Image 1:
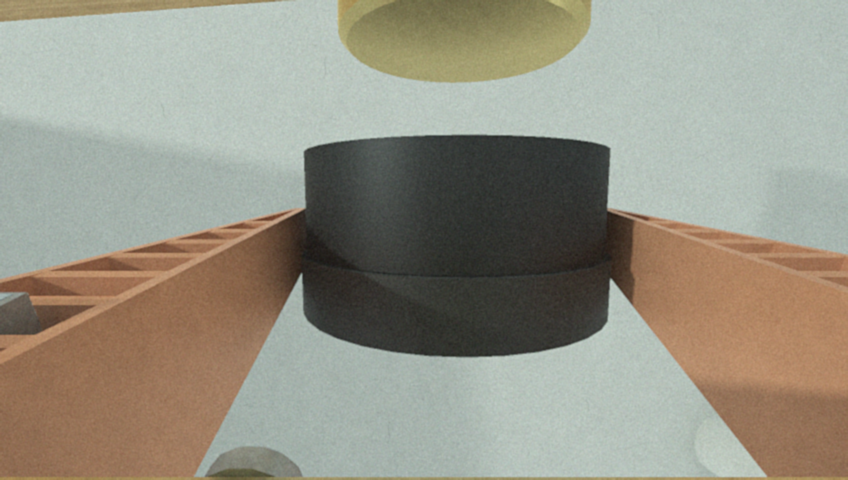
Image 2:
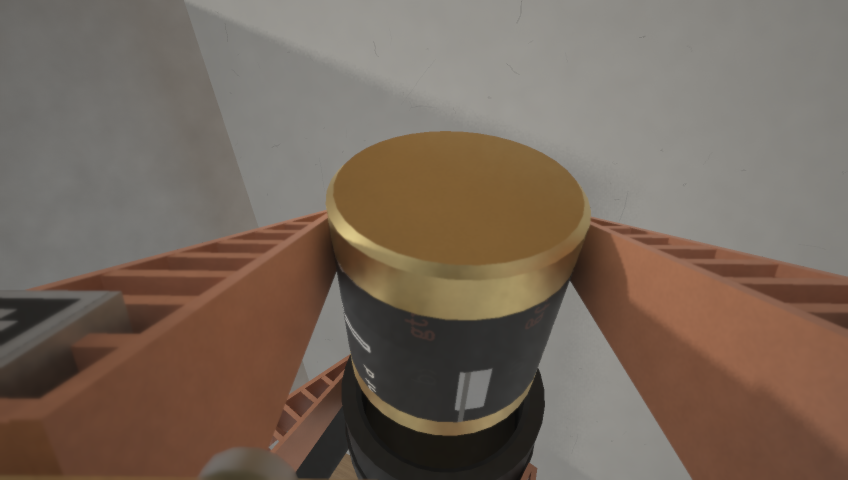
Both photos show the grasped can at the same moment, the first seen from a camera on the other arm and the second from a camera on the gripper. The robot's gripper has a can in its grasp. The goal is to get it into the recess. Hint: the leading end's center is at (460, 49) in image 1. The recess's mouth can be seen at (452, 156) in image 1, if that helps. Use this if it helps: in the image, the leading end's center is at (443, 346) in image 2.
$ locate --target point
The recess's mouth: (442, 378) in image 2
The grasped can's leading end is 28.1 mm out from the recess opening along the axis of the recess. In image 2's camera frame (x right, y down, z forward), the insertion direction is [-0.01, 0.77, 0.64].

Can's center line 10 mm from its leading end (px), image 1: (461, 10)
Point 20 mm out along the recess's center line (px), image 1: (453, 85)
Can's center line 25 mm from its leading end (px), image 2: (447, 299)
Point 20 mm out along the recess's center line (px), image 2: (444, 350)
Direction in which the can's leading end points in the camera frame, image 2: [-0.02, 0.77, 0.64]
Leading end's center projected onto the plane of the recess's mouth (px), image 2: (439, 387)
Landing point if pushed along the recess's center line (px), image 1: (459, 155)
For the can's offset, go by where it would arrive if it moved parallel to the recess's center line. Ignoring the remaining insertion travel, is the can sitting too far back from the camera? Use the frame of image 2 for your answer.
No.
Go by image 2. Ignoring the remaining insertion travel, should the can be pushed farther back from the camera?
Yes.
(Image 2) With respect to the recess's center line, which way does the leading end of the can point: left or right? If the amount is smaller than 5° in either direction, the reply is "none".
none
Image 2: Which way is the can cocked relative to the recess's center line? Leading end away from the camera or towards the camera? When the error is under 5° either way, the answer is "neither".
neither
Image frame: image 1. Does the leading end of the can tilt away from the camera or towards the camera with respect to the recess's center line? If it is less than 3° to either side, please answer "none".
none
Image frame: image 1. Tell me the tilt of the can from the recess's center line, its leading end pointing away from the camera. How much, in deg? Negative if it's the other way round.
-1
